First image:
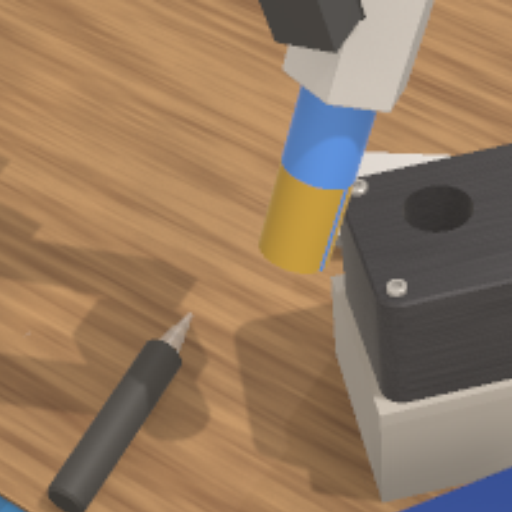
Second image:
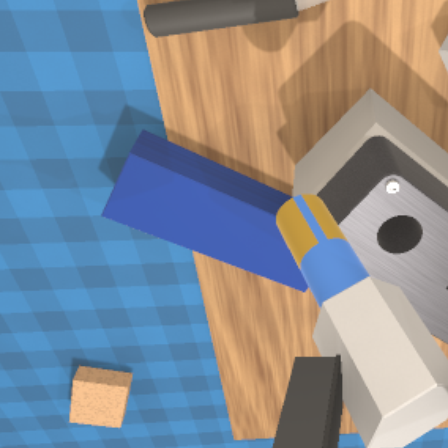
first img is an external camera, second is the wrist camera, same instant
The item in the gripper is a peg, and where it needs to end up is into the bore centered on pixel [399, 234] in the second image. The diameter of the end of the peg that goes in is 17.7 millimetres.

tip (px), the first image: (294, 251)
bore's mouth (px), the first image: (437, 208)
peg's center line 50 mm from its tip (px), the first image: (351, 56)
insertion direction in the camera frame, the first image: [0.10, 0.58, 0.81]
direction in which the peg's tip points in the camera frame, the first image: [-0.24, 0.67, 0.70]
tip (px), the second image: (300, 214)
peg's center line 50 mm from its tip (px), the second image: (363, 324)
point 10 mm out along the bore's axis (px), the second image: (405, 250)
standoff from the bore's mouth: 6.8 mm
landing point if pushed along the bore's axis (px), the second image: (299, 204)
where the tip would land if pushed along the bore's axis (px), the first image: (296, 273)
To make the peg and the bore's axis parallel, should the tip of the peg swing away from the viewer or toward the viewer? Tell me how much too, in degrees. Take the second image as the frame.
away, 14.7 degrees
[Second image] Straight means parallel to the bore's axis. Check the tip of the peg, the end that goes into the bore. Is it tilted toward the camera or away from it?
Toward the camera
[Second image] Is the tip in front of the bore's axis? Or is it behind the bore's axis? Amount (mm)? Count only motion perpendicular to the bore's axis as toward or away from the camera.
in front, 23.3 mm
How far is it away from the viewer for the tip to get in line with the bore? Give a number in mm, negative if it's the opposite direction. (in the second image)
23.3
